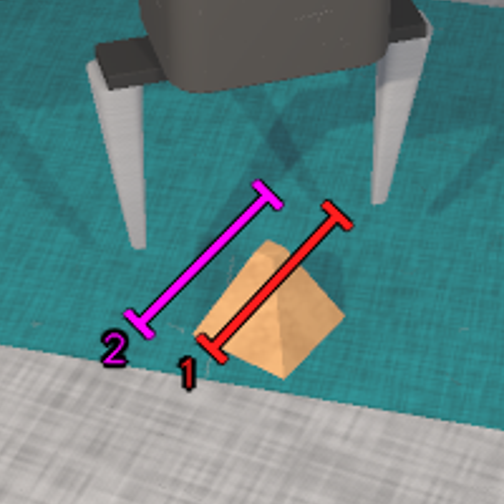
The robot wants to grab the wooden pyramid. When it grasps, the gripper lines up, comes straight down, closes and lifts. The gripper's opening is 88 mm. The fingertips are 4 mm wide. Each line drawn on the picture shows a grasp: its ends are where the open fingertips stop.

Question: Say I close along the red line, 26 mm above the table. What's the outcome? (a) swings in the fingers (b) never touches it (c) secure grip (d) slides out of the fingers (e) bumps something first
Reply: c
